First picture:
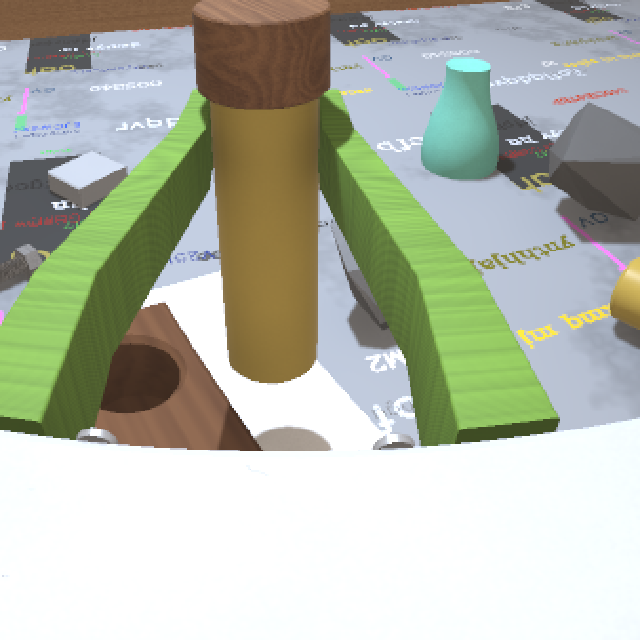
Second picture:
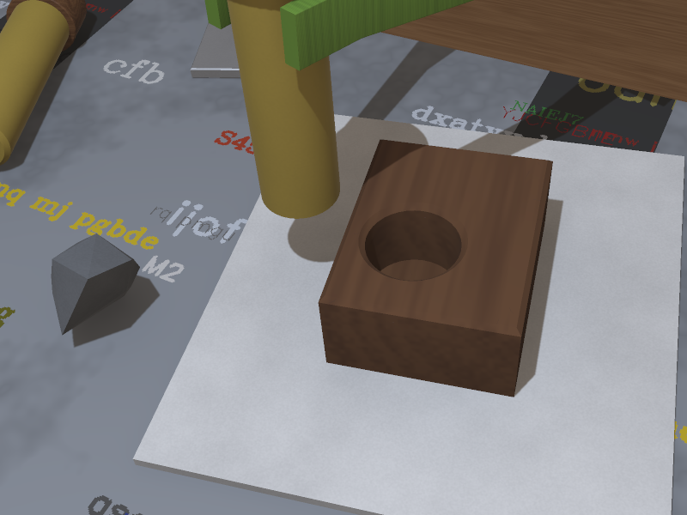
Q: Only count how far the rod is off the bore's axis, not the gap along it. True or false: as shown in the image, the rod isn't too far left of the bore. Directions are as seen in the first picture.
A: True

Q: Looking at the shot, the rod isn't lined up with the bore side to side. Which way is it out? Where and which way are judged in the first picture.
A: Right

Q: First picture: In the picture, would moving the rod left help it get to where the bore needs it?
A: Yes

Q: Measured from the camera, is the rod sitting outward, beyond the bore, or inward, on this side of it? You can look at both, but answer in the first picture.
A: Outward

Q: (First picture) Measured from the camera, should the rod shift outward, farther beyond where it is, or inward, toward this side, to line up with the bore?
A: Inward

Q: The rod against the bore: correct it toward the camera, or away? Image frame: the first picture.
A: toward the camera
